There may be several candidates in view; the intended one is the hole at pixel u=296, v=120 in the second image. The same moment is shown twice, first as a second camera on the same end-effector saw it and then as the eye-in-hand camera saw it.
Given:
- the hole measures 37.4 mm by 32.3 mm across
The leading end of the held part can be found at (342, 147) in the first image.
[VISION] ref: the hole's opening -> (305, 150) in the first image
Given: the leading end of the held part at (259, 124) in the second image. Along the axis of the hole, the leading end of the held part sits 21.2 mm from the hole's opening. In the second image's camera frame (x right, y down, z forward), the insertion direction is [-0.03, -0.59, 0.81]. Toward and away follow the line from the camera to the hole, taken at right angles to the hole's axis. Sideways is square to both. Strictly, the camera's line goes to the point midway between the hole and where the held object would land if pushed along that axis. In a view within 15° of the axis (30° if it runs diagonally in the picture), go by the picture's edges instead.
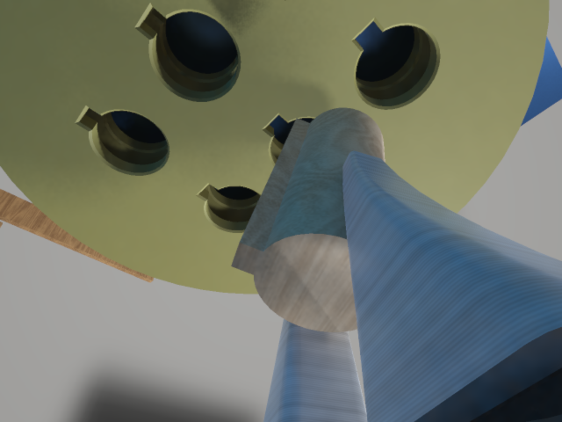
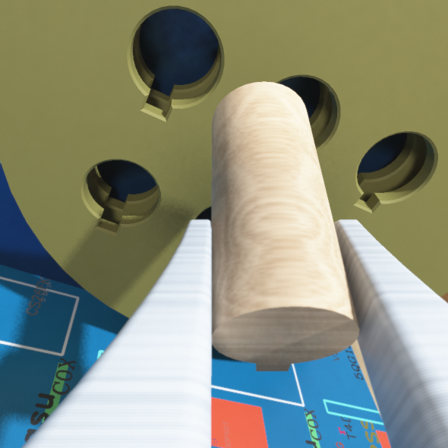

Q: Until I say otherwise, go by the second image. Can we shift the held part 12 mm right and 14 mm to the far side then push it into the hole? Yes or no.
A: No. Swing the held part's tail end 9.3° right and 13.4° to the near side, pivoting on its leading end. Turn it 26.0° clockwise, as seen from its tail end. Then make that move, and guide it straight in.
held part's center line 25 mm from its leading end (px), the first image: (337, 178)
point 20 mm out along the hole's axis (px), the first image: (309, 176)
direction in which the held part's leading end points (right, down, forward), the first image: [0.20, -0.57, 0.79]
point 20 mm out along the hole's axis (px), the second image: (308, 141)
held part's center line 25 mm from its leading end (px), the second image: (265, 177)
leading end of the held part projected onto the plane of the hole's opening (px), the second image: (251, 103)
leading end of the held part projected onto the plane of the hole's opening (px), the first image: (333, 120)
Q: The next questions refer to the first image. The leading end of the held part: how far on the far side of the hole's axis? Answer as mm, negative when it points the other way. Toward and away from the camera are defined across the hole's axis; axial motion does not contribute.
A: -11
